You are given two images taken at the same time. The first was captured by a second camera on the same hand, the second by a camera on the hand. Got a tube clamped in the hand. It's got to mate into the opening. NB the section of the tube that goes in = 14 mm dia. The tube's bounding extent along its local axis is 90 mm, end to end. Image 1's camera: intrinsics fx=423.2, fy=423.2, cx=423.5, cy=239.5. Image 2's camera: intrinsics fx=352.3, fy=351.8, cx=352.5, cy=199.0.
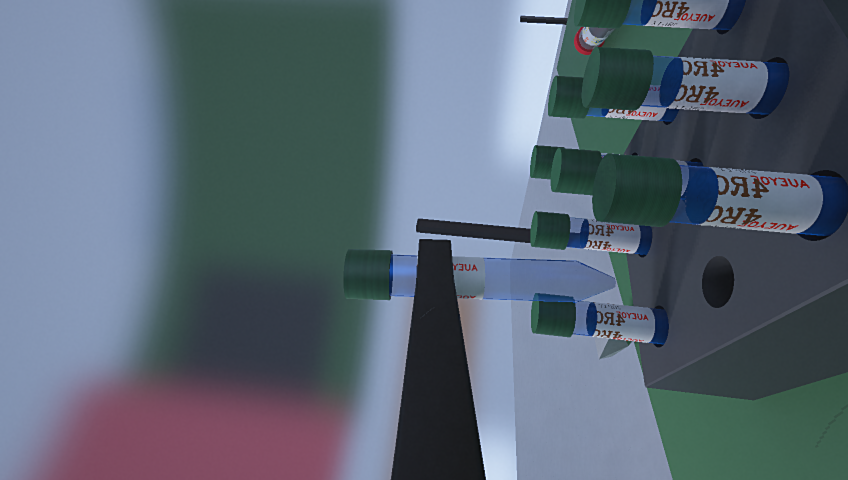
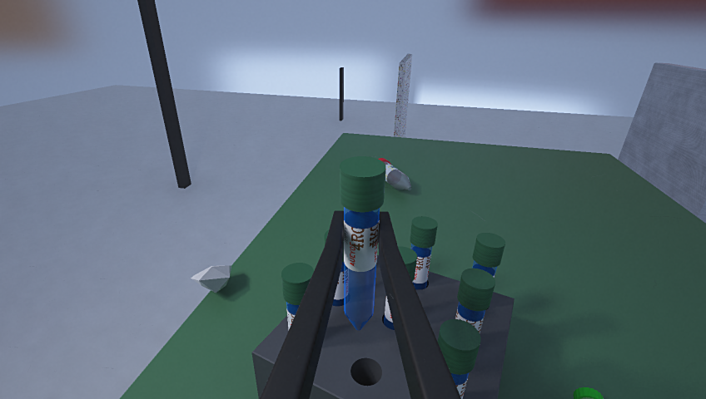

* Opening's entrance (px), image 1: (717, 281)
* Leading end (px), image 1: (613, 282)
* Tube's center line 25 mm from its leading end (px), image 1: (539, 280)
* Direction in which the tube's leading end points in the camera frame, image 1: [1.00, 0.03, 0.00]
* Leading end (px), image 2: (358, 327)
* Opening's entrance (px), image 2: (366, 371)
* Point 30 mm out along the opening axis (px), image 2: (368, 330)
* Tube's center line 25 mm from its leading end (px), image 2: (359, 291)
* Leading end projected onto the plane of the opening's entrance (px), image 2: (356, 369)
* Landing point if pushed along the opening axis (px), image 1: (709, 292)
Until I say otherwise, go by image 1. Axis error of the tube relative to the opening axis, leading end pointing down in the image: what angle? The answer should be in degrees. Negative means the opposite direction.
-4
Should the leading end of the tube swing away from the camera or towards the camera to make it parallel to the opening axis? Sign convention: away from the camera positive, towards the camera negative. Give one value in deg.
-4
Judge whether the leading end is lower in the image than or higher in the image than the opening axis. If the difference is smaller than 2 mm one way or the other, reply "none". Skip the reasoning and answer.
Lower
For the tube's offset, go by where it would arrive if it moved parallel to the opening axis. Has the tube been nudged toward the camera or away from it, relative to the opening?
Away from it
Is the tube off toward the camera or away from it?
away
